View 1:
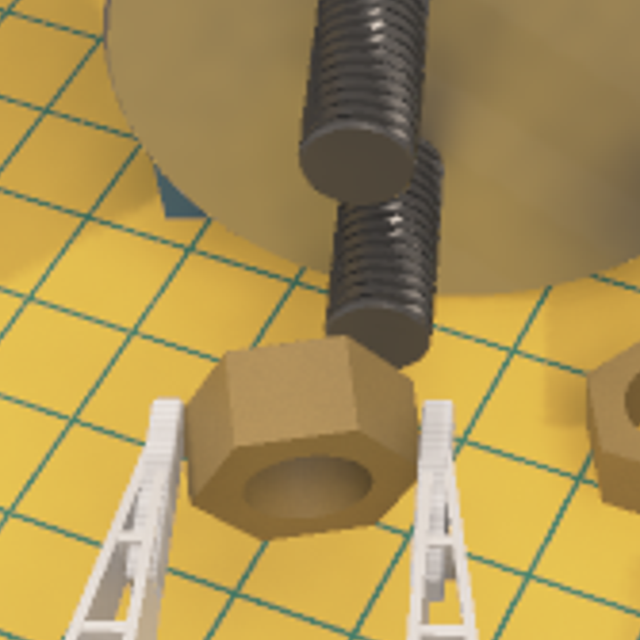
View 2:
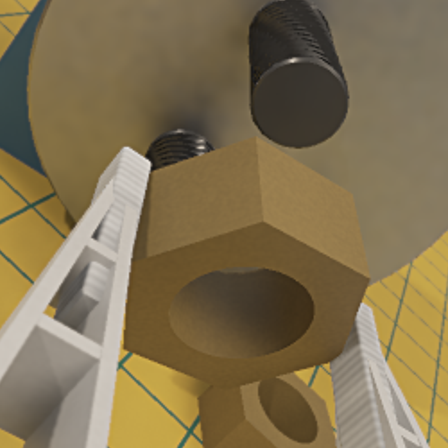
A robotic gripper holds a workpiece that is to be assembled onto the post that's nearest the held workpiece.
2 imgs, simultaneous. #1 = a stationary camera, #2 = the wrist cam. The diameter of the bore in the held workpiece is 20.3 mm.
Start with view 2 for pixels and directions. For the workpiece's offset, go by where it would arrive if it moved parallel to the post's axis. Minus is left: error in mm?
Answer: -12.3 mm

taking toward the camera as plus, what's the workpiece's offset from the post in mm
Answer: -2.3 mm

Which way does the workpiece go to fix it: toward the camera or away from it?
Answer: Toward the camera, 2.3 mm.

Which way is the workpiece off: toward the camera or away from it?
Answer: Away from the camera, 2.3 mm.

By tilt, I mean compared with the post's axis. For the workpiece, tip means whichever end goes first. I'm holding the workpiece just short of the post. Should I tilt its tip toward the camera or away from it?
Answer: Away from the camera.

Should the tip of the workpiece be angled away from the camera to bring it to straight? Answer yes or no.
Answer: yes
